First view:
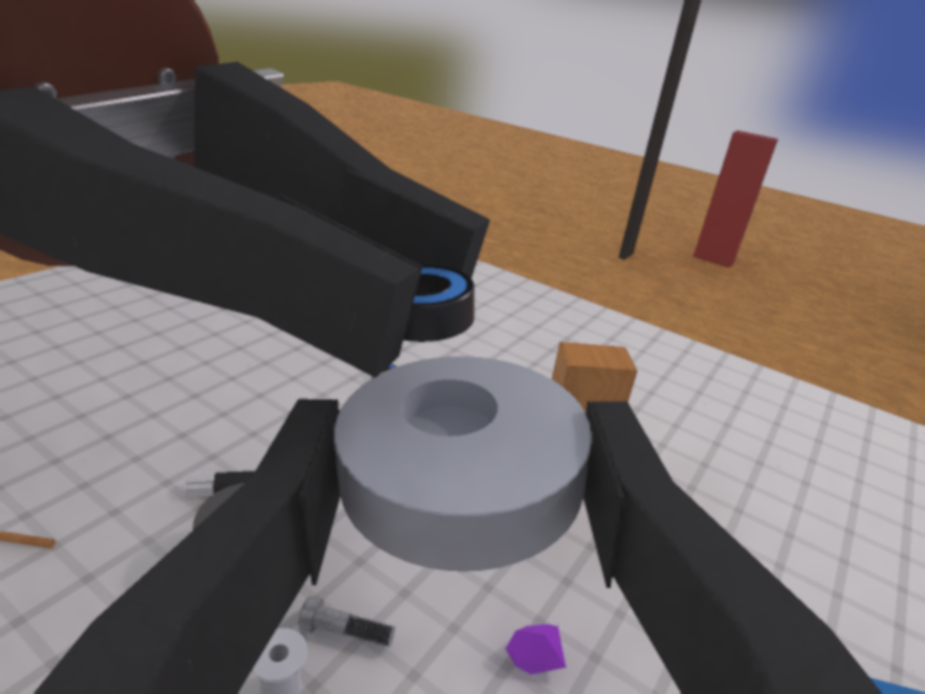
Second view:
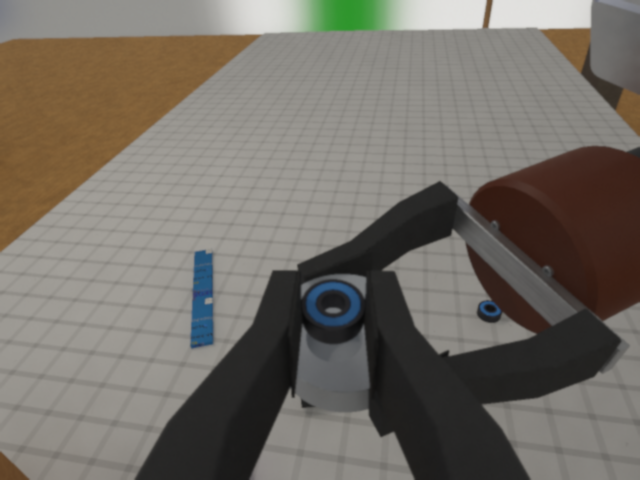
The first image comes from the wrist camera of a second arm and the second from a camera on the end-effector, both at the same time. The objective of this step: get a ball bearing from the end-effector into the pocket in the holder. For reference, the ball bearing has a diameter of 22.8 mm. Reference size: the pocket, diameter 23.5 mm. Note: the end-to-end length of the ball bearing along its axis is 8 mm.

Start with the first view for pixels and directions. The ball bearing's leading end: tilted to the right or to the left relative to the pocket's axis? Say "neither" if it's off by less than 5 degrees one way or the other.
neither
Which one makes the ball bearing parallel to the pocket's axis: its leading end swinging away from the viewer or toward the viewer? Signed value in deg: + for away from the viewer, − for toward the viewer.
1
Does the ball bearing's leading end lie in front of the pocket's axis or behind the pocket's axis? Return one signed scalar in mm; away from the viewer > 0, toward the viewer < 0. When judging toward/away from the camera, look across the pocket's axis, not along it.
4
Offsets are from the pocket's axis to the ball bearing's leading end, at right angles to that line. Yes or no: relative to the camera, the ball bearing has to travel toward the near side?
Yes
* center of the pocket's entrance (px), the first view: (449, 406)
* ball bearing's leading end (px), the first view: (425, 318)
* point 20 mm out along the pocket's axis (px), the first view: (450, 333)
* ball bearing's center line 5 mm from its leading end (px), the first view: (424, 298)
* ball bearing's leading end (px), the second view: (333, 317)
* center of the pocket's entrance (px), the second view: (334, 336)
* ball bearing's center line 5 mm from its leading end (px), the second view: (333, 309)
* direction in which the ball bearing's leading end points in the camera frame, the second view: [0.02, 0.72, 0.70]
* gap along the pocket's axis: 22 mm
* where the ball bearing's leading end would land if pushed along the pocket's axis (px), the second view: (332, 351)
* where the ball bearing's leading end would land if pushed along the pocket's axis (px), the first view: (426, 397)
